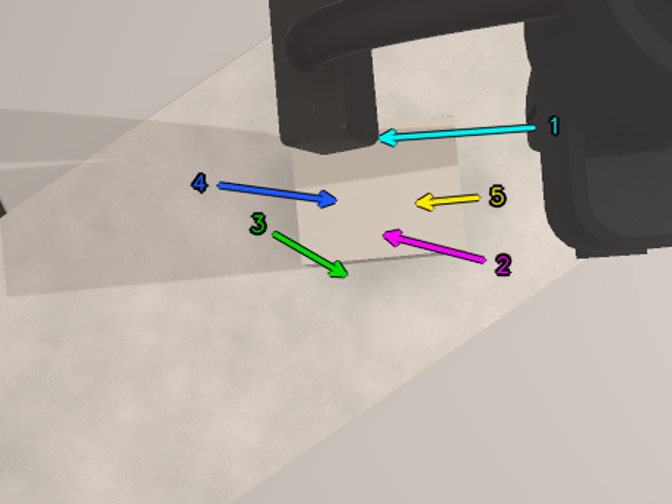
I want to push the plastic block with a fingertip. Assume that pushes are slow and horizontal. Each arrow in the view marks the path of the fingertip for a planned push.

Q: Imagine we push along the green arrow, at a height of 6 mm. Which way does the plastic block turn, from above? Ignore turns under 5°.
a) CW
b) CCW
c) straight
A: b
